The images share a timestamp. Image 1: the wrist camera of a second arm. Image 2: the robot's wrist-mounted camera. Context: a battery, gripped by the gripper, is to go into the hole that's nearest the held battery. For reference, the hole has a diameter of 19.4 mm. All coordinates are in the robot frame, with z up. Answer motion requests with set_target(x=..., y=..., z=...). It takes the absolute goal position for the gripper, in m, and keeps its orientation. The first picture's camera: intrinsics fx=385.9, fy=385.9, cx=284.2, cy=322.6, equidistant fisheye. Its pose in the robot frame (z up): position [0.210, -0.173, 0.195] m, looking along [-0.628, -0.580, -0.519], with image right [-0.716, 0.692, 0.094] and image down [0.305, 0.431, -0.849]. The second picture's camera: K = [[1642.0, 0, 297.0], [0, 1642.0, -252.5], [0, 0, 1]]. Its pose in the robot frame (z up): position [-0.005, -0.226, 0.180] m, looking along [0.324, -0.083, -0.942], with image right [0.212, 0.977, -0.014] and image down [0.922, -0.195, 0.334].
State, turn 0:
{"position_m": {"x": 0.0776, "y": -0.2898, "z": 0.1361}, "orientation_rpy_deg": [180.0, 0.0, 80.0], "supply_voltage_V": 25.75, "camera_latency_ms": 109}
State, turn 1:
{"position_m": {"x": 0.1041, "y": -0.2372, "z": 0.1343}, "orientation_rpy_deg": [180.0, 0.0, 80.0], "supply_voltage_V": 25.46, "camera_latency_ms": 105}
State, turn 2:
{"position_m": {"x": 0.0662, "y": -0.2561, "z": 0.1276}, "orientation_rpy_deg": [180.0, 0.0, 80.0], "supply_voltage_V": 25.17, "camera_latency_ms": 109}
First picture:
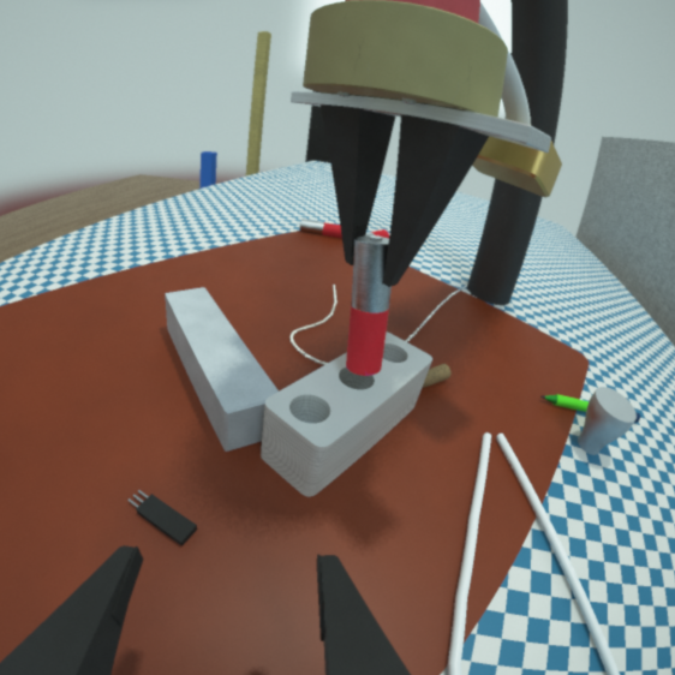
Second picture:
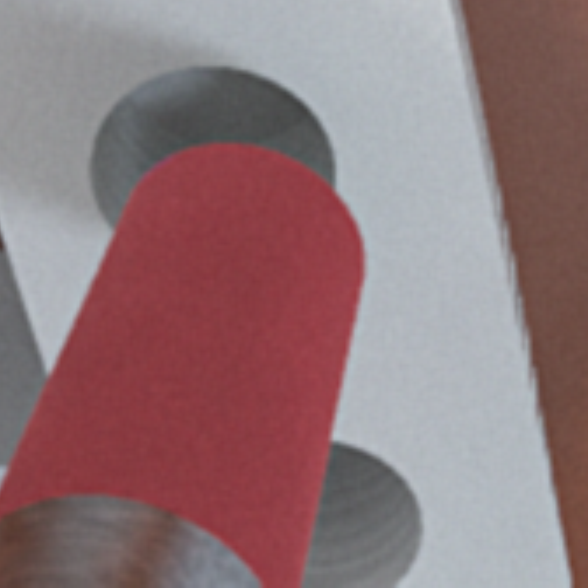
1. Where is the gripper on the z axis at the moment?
0.1276
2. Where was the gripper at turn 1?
{"x": 0.1041, "y": -0.2372, "z": 0.1343}
